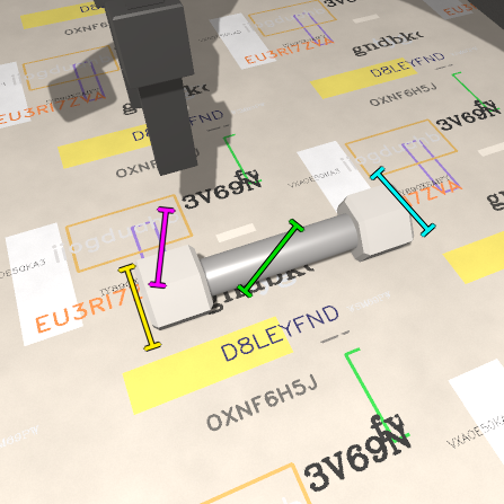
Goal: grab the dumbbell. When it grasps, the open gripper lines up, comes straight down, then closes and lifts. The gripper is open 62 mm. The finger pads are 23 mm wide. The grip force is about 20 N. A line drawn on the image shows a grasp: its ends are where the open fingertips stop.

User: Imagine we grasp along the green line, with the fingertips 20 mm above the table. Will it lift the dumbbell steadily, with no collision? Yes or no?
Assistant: No
